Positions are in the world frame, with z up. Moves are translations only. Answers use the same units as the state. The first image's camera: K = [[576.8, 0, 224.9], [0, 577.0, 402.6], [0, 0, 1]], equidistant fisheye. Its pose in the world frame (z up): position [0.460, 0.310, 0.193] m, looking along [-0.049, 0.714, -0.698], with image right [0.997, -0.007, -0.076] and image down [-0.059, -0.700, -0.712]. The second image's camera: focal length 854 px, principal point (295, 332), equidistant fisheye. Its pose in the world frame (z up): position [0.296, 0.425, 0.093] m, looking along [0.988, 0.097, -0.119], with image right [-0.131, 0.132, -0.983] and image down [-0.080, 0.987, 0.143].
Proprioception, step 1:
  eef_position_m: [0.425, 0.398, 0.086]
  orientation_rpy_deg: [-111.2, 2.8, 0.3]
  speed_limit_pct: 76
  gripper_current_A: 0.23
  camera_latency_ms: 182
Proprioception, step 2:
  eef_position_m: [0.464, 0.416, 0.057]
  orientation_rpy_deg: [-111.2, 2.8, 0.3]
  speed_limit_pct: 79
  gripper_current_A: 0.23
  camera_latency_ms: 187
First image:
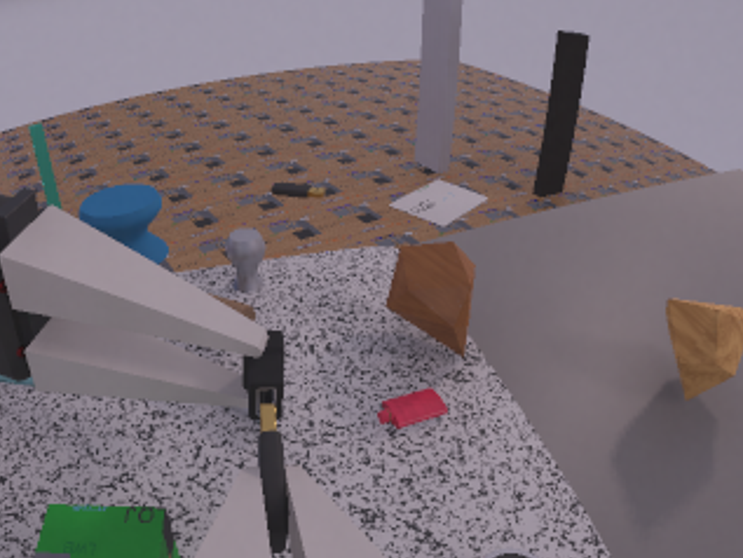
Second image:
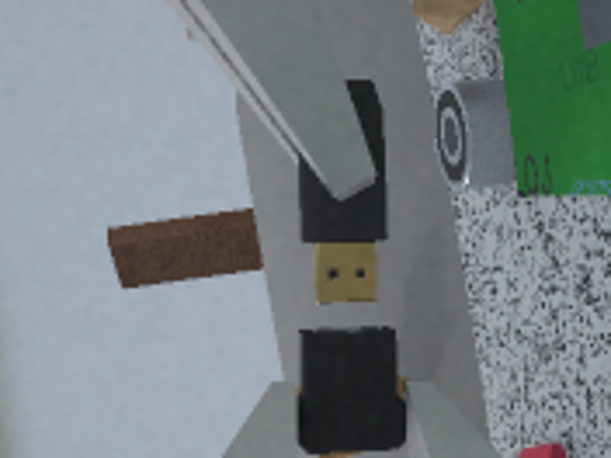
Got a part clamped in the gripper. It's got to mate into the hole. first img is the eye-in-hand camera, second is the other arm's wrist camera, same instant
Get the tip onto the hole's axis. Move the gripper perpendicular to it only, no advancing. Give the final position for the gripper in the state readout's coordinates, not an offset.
[0.464, 0.416, 0.057]
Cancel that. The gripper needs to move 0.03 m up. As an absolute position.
[0.464, 0.416, 0.087]
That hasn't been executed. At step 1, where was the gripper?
[0.425, 0.398, 0.086]
